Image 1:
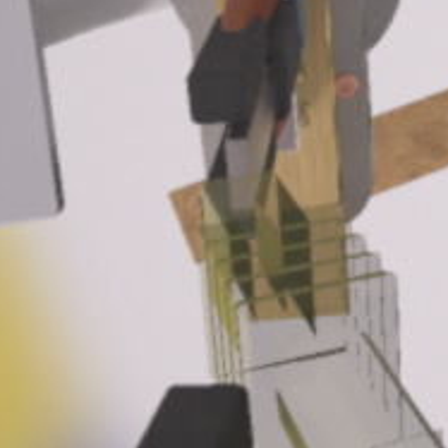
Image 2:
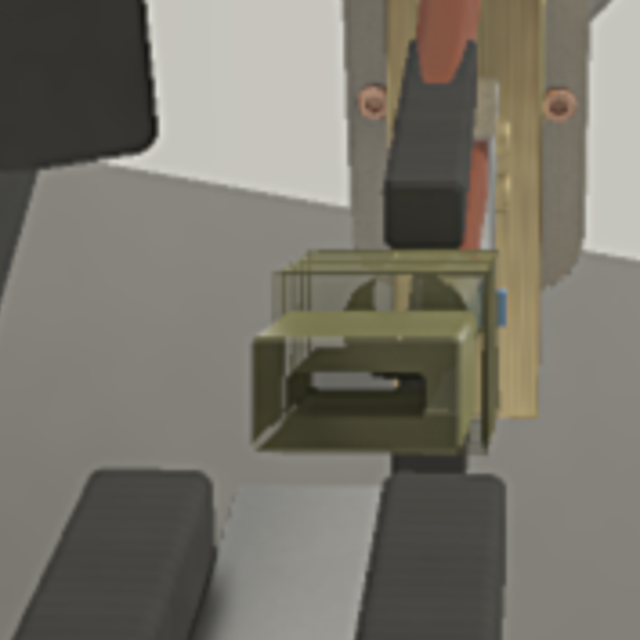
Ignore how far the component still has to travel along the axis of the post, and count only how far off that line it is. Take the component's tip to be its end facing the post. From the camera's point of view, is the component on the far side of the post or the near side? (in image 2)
The far side

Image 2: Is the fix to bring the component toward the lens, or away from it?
Toward the lens, 1.9 mm.

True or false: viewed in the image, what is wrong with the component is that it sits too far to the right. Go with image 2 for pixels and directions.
True

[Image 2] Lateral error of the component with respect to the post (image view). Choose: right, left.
Right

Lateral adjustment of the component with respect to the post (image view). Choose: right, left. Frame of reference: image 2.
Left

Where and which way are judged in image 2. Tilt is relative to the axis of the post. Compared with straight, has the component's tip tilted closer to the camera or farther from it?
Closer to the camera.

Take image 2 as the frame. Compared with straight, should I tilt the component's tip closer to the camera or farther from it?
Farther from the camera.

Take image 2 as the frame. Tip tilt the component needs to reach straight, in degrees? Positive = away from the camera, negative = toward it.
+18°

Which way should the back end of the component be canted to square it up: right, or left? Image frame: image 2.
It should be canted left.
